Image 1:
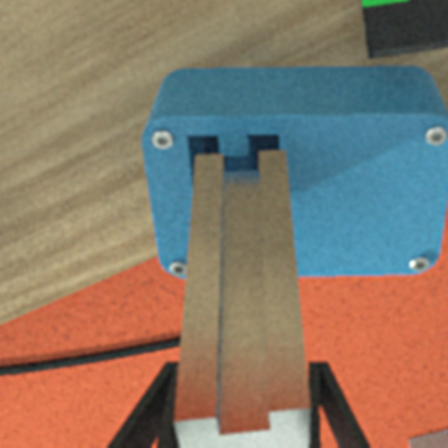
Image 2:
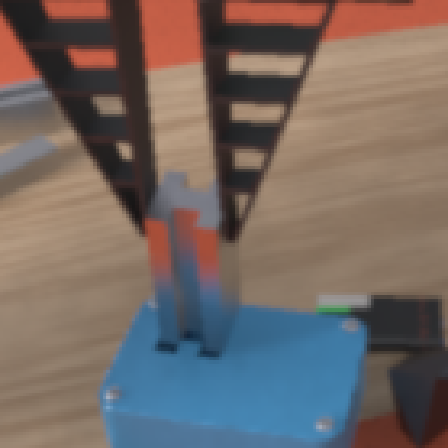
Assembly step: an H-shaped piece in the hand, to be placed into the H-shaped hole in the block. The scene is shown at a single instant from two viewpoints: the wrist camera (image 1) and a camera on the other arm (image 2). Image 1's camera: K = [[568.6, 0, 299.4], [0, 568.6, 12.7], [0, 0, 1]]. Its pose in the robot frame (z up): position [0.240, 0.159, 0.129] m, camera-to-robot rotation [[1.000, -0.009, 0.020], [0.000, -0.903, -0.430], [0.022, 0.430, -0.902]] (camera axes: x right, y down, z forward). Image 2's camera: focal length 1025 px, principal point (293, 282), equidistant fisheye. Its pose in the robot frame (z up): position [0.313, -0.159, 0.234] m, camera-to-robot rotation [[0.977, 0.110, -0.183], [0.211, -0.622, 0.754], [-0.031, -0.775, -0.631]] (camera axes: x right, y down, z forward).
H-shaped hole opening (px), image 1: (235, 170)
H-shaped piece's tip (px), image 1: (243, 182)
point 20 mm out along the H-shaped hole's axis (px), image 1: (227, 235)
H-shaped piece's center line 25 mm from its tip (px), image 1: (244, 283)
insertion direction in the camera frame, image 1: [-0.02, -0.43, 0.90]
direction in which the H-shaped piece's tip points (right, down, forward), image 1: [-0.09, -0.55, 0.83]
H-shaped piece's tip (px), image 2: (201, 322)
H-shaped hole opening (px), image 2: (195, 331)
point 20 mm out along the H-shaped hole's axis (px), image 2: (189, 282)
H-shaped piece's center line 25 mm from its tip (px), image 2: (196, 266)
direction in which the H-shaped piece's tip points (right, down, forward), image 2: [-0.01, 0.67, 0.74]
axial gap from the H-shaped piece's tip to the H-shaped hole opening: 0.43 cm
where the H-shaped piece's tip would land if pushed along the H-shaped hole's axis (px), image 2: (202, 332)
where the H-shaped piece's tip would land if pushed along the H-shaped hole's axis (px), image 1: (244, 170)
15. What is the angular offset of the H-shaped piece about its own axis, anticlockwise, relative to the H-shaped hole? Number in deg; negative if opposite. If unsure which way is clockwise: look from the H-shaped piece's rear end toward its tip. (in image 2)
0
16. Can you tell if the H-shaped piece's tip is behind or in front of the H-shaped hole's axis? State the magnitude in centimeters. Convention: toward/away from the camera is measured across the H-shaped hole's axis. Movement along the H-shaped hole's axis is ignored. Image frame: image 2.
0.07 cm in front
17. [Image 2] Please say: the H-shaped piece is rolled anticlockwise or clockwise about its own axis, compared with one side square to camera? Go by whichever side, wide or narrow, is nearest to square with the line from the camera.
clockwise
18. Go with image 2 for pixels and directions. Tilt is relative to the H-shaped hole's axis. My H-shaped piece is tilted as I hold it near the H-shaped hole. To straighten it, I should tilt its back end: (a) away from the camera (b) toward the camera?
a
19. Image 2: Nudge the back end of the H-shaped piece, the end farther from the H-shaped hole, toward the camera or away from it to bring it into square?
Away from it
